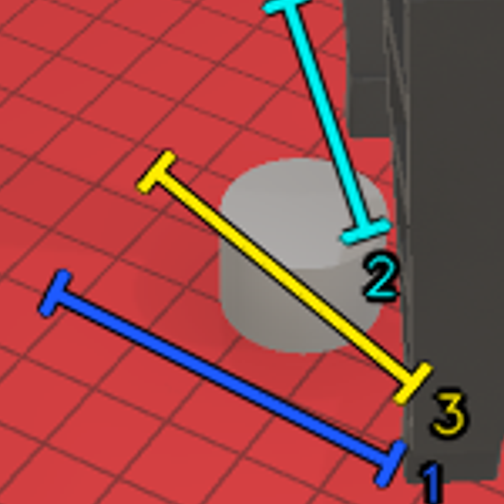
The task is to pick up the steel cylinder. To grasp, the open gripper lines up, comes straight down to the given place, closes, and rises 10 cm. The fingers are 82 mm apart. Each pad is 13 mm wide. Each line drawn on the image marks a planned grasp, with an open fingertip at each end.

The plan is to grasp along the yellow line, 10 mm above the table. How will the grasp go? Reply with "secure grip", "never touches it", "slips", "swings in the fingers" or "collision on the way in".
secure grip
